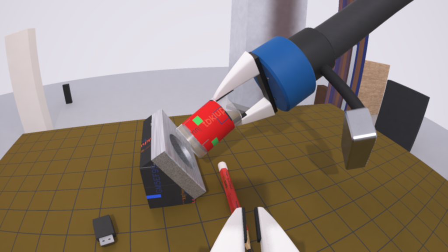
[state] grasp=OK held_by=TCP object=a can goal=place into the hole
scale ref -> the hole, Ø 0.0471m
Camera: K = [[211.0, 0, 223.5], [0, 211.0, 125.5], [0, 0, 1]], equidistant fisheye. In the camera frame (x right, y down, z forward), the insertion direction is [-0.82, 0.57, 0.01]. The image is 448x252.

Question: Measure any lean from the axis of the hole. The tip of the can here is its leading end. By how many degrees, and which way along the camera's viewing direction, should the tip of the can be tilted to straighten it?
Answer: 14° away from the camera
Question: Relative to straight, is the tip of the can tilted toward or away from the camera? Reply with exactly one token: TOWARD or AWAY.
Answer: TOWARD
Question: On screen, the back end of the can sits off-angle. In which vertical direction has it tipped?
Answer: Up
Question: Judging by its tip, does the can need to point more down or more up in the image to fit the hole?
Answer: up
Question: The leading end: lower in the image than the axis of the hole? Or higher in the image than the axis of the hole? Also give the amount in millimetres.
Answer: higher, 3.4 mm
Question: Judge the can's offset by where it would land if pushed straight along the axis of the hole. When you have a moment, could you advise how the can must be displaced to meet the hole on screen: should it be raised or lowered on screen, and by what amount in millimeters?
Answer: Lowered, 3.4 mm
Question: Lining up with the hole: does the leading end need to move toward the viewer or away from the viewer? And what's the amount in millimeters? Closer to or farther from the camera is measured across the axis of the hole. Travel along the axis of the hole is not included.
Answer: Can't tell exactly from this view: probably between 20.0 mm toward and 1.0 mm toward. I'd look again from closer, or from another side.
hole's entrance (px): [182, 151]
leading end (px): [187, 144]
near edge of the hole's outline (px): [178, 154]
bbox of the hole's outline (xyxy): [169, 134, 195, 169]
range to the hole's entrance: 23.5 cm
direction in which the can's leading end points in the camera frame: [-0.73, 0.65, -0.22]
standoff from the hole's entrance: 8.3 mm
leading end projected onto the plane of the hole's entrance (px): [181, 148]
